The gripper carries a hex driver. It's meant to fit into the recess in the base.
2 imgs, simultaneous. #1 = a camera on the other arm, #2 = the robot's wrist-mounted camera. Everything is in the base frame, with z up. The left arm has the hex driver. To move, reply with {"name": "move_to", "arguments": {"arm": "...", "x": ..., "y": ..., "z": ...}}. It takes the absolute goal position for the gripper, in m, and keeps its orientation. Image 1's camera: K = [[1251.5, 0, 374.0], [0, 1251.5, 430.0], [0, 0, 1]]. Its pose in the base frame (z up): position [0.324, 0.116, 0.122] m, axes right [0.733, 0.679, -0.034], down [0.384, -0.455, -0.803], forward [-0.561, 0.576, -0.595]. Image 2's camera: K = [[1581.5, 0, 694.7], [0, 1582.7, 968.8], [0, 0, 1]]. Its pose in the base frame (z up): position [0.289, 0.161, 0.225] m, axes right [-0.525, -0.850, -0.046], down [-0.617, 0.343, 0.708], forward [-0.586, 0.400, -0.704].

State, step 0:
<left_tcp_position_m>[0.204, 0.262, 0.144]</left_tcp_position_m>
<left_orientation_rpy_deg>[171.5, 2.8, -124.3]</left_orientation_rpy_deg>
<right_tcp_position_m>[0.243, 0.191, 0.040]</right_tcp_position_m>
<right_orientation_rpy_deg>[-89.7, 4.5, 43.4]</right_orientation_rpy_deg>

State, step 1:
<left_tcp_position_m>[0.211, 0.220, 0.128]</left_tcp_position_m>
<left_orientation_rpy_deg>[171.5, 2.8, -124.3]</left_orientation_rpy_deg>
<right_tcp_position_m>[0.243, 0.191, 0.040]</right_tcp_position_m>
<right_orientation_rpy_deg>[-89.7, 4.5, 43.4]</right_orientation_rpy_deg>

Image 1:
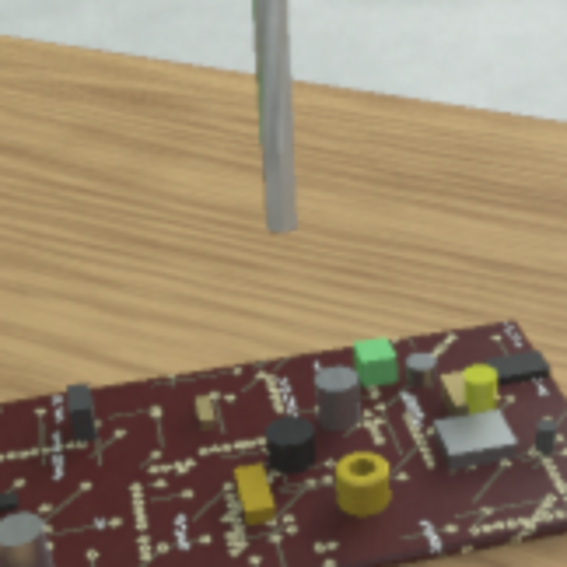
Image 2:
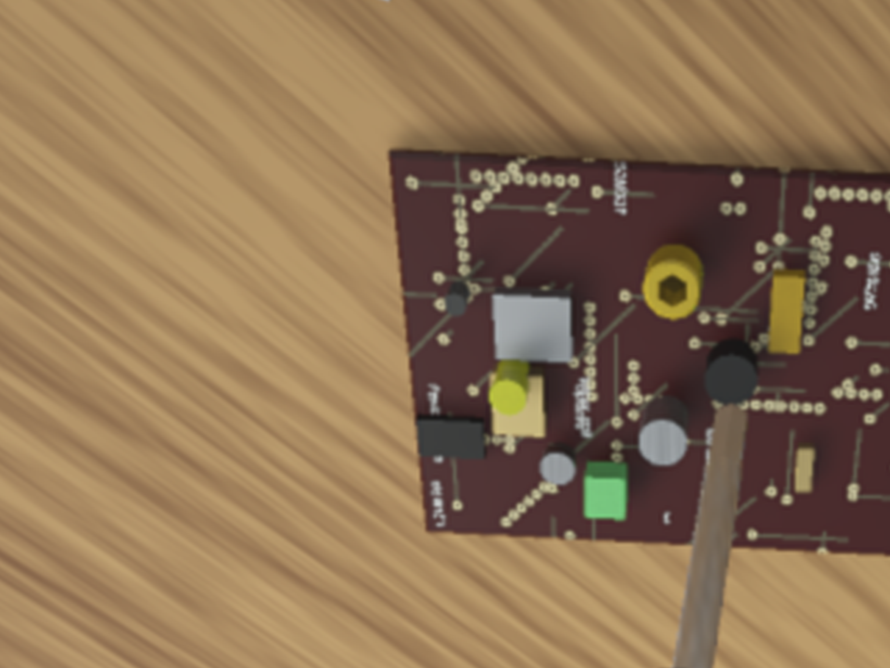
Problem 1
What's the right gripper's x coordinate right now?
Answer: 0.243 m
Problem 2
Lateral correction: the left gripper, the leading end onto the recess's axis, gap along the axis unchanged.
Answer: {"name": "move_to", "arguments": {"arm": "left", "x": 0.214, "y": 0.229, "z": 0.128}}
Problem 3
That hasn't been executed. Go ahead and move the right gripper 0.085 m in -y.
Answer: {"name": "move_to", "arguments": {"arm": "right", "x": 0.243, "y": 0.106, "z": 0.040}}
